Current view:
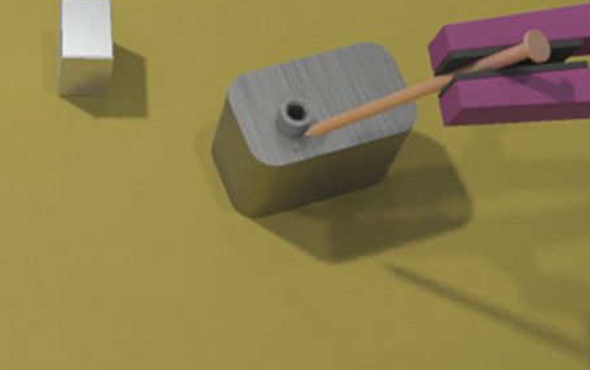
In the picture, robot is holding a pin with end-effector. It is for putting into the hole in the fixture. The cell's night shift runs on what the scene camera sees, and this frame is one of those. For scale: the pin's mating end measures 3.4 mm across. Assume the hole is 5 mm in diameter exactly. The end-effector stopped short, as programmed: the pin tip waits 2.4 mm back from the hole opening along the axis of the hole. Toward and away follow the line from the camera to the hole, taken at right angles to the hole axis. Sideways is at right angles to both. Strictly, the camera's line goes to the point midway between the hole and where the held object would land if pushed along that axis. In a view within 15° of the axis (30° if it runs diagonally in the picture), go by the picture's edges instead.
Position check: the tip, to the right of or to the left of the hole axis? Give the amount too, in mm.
right, 4.5 mm
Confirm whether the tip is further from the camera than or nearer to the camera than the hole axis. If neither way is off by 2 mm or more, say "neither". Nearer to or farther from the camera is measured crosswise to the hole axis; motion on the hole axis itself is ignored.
nearer
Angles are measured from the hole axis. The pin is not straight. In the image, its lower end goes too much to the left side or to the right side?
left
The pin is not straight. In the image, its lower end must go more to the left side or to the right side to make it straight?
right
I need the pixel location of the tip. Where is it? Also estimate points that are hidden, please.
(305, 134)
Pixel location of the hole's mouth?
(297, 111)
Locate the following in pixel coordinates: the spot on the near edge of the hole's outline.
(294, 118)
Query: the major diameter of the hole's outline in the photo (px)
18 px
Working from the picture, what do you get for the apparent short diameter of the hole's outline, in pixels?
15 px
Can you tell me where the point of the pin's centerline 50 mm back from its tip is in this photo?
(442, 82)
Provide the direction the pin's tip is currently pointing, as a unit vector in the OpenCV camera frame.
[-0.54, 0.29, 0.79]
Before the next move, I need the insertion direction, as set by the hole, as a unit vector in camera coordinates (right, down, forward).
[-0.04, 0.49, 0.87]
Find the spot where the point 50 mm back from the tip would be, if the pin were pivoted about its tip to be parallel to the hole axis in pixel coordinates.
(344, 39)
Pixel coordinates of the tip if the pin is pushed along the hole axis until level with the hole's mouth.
(303, 138)
